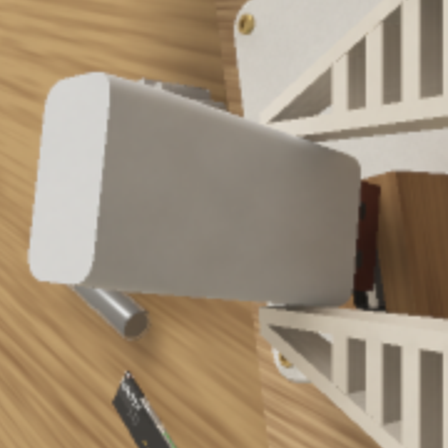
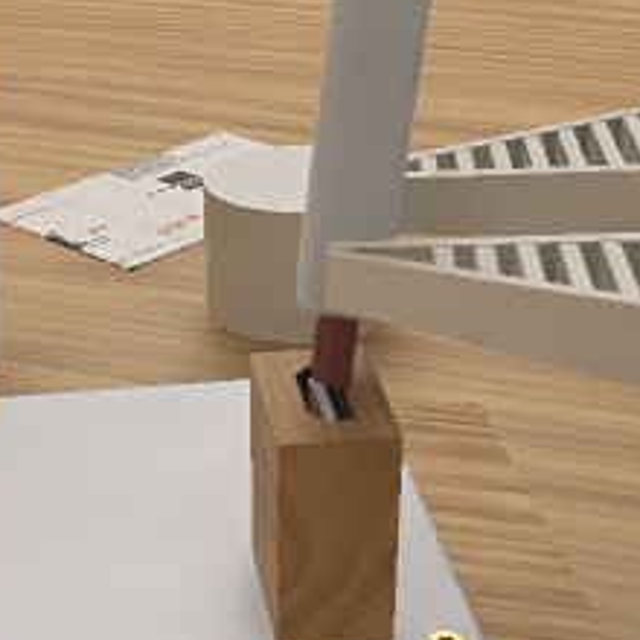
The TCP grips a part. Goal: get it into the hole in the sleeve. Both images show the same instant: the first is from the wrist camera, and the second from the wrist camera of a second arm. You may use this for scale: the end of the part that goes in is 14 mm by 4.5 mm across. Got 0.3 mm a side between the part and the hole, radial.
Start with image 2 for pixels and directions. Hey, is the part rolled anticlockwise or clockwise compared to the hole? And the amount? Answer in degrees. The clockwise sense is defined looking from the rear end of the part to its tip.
clockwise, 9.8°
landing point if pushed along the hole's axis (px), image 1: (368,238)
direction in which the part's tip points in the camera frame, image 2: [-0.09, 0.89, 0.45]
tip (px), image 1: (363,238)
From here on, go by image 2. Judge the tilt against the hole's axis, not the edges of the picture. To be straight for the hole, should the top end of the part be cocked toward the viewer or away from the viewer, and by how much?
Toward the viewer, 7.3°
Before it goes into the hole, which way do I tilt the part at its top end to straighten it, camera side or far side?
Camera side
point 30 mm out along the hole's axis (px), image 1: (192,276)
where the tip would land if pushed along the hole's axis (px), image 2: (329,377)
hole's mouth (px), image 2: (322,392)
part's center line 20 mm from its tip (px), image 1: (270,219)
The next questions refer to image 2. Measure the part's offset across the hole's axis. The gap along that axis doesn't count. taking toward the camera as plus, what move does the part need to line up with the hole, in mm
+3.9 mm
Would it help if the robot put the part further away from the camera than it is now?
No
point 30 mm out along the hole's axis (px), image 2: (326,139)
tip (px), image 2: (329,368)
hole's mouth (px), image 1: (364,266)
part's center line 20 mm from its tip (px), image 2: (351,200)
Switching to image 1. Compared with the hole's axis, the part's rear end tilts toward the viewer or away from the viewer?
toward
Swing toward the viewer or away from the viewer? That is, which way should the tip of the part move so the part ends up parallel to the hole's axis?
toward
